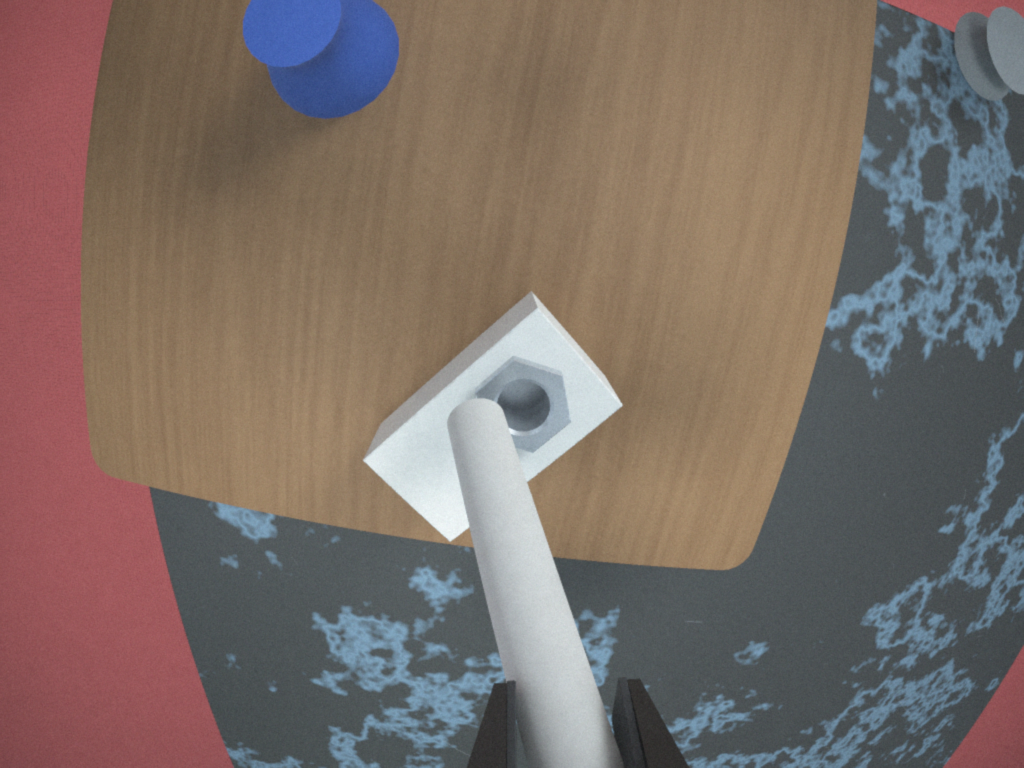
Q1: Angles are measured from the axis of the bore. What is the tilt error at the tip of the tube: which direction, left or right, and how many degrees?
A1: Left, 10.9°
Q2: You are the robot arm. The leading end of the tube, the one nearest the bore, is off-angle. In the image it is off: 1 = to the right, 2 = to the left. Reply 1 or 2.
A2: 2
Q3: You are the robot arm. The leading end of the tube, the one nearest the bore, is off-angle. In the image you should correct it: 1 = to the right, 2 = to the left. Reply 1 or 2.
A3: 1
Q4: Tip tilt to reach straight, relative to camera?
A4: 19.8° away from the camera.
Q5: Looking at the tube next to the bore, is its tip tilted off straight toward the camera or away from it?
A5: Its tip is tilted off toward the camera.
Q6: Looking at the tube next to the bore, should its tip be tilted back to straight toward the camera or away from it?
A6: Its tip should be tilted back away from the camera.
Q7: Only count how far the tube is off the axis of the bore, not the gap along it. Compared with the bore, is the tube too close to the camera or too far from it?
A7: Too close
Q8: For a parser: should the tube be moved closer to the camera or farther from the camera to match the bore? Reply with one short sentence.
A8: It should be moved farther from the camera.
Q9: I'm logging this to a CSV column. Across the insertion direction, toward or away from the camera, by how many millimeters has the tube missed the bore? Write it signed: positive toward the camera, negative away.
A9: 3
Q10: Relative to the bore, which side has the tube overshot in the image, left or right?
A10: Left
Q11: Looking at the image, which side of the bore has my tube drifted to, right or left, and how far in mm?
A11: Left, 17 mm
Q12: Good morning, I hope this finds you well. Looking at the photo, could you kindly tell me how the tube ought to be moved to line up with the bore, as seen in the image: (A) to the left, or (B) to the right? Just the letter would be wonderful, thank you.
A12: B
